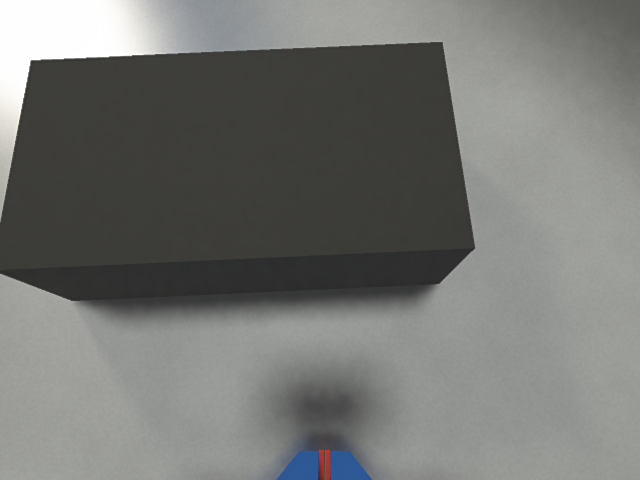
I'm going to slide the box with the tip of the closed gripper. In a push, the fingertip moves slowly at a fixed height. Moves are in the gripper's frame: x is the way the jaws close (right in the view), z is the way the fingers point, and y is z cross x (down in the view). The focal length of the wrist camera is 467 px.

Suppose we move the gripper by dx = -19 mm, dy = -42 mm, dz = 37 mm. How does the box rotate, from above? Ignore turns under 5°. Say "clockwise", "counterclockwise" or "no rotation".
no rotation
